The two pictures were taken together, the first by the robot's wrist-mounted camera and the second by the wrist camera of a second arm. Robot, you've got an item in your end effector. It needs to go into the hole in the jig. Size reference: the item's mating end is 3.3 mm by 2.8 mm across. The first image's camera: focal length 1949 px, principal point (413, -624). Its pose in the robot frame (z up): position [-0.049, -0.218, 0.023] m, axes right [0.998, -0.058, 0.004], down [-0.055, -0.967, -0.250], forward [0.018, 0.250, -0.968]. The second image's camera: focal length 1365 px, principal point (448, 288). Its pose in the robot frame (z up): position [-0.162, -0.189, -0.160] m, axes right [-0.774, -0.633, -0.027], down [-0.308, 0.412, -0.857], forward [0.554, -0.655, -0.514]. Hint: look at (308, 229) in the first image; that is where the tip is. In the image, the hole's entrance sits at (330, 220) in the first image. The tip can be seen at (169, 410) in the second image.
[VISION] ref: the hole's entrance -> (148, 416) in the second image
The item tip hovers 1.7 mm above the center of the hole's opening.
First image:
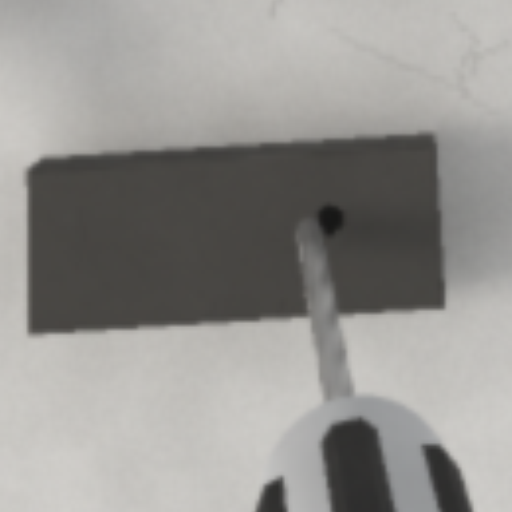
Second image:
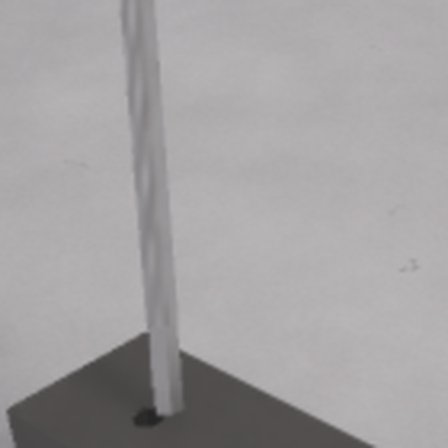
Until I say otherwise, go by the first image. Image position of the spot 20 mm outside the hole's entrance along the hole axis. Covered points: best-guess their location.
(324, 248)

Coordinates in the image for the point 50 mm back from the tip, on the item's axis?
(338, 396)

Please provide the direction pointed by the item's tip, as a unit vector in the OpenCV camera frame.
[-0.12, 0.09, 0.99]

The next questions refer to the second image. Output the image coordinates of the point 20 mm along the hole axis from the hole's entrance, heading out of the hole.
(120, 253)

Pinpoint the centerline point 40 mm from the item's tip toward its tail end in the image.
(139, 27)

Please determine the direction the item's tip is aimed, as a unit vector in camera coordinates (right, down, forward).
[0.00, 0.94, 0.34]

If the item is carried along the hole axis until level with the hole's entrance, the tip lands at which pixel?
(171, 422)

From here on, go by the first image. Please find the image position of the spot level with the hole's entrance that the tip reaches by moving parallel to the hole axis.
(308, 227)

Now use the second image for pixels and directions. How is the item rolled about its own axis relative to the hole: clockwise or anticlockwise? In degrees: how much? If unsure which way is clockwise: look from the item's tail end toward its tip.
Unclear from this view: probably between 29.0° clockwise and 7.0° anticlockwise. I'd look again from closer, or from another side.

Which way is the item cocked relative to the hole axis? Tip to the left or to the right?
Left

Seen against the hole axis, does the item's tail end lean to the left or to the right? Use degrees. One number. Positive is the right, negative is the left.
4.3

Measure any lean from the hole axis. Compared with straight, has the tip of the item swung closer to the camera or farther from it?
closer

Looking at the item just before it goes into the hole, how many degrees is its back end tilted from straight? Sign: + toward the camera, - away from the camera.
-10.3°

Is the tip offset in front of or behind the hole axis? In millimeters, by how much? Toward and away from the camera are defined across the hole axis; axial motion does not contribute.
In front, 2 mm

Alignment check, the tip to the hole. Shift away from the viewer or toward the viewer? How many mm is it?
Away, 2 mm

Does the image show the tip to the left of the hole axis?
No

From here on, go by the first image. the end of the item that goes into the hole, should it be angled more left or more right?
right
